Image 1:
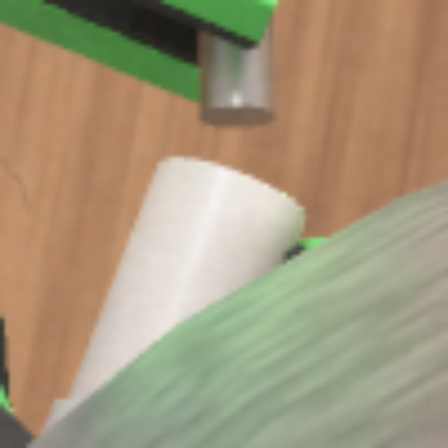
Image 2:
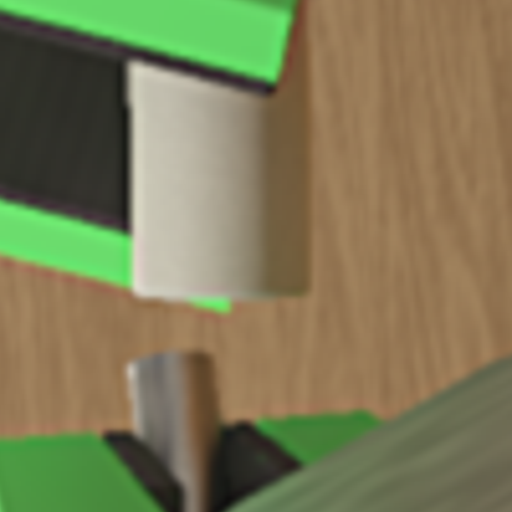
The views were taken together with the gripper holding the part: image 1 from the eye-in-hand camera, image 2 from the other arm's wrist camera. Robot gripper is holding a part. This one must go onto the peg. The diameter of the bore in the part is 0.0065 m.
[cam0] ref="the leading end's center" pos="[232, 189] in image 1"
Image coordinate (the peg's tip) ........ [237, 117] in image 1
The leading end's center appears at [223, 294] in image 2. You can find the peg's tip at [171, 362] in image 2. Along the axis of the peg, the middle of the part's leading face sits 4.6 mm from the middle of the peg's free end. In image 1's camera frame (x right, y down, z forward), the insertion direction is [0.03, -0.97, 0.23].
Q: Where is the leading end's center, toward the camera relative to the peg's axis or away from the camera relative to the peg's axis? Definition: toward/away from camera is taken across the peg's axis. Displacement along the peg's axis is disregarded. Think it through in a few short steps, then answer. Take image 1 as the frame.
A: Image 1: leading end at [232, 189], peg at [237, 117]
Image 2: leading end at [223, 294], peg at [171, 362]
Let g be the gap along the axis, d the offset away from image 1's camera, and s the offset to the right in image 1
s ≈ -0.5 mm
In image 1 it looks 5.7 mm out along the axis: 0.96 g + 0.29 d = 5.7
In image 2 it looks 4.1 mm across the axis (right is positive): 0.96 d - 0.28 s = 4.1
Solving: g = 4.7 mm, d = 4.1 mm
Answer: Away

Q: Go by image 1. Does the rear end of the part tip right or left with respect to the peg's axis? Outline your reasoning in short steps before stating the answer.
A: Leading end at [232, 189]
10 mm back along its center line: [188, 306]
If it were straight, that would be at [234, 313]
The difference has a component of 45.6 px left
At about 12.84 px/mm, that's 45.6 / 12.84 = 3.6 mm
Its rear end leans asin(3.6 / 10) = 21° that way, so its leading end points right
Answer: Left

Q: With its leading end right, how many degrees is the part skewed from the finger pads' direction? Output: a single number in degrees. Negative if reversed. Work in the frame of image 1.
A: 27

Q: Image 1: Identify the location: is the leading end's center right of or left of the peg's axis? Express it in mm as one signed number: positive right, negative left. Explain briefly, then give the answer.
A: Leading end at [232, 189], peg at [237, 117]
Gap along the axis ≈ 4.6 mm
Pushed straight on, it lands at [231, 132]
Its miss has a component of 6.0 px left
Scale that way ≈ 12.74 px/mm
Offset = 6.0 / 12.74 = 0.5 mm
Answer: -0.5
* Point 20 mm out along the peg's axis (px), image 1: [240, 371]
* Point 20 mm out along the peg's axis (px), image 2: [139, 91]
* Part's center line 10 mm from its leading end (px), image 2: [222, 149]
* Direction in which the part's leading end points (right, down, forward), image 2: [0.02, 0.99, 0.10]
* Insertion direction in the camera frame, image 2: [0.07, 0.96, -0.25]
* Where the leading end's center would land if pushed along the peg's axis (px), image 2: [231, 358]

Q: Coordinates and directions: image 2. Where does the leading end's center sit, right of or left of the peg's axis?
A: Right

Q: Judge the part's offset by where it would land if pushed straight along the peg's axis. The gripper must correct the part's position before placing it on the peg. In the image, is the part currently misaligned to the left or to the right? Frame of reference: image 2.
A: To the right

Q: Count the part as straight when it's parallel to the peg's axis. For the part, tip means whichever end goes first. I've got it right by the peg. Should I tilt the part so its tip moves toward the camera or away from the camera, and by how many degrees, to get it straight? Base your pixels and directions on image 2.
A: Tip toward the camera, 20°

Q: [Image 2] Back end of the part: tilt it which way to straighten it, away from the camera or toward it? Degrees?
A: Away from the camera, 20°
